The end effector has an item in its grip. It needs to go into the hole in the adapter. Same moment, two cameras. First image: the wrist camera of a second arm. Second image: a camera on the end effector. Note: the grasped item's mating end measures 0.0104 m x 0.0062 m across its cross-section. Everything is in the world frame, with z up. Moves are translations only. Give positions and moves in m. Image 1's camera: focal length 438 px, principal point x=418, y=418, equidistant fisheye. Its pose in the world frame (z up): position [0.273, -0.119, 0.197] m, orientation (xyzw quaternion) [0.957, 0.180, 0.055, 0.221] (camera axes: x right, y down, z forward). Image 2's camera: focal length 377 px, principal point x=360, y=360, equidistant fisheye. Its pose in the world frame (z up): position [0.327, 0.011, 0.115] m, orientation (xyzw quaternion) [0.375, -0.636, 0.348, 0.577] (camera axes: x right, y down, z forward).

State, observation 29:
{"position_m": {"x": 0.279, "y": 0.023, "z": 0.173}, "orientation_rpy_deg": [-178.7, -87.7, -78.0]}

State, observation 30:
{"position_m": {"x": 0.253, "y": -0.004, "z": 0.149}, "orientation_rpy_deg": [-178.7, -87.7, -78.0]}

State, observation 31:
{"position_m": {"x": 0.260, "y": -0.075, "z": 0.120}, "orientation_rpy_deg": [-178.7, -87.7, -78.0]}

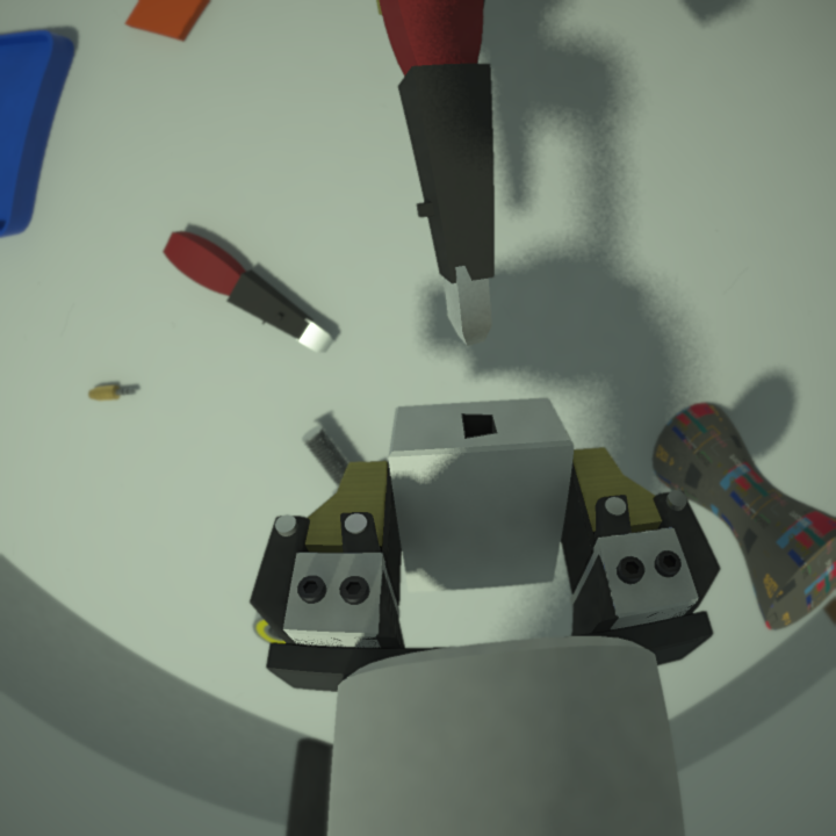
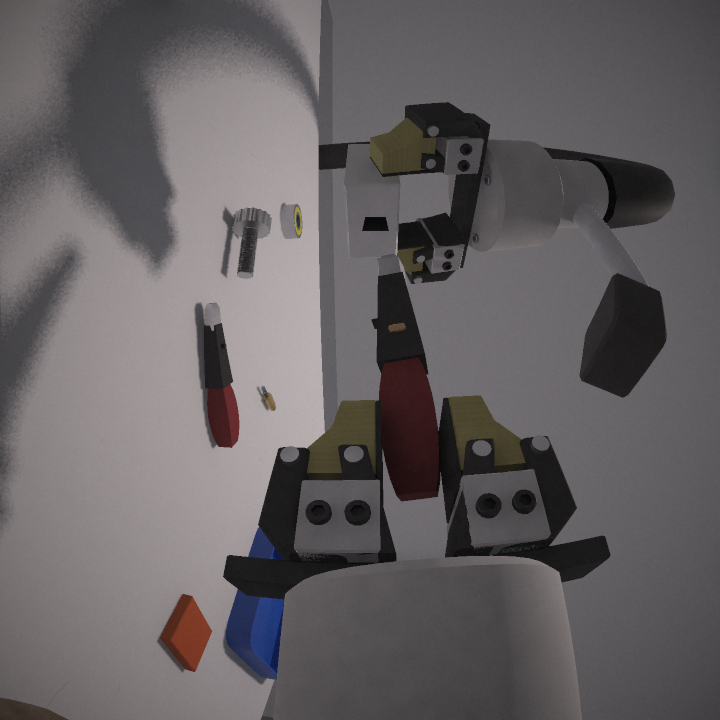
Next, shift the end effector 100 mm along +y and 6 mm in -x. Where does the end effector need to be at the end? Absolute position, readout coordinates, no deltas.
{"x": 0.254, "y": 0.025, "z": 0.120}
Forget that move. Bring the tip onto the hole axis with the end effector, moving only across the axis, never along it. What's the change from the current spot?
{"x": 0.001, "y": 0.001, "z": -0.005}
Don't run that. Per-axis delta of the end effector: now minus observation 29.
{"x": -0.019, "y": -0.098, "z": -0.053}
